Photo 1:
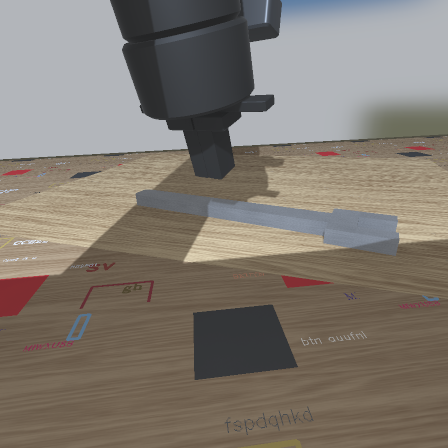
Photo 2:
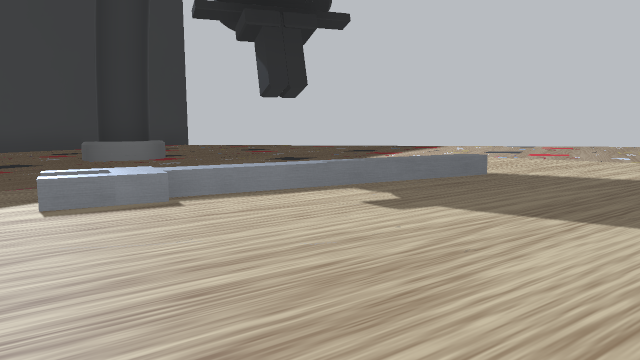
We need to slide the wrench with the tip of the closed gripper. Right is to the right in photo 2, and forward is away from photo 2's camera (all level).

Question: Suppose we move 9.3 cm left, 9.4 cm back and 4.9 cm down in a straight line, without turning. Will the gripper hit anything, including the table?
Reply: Yes
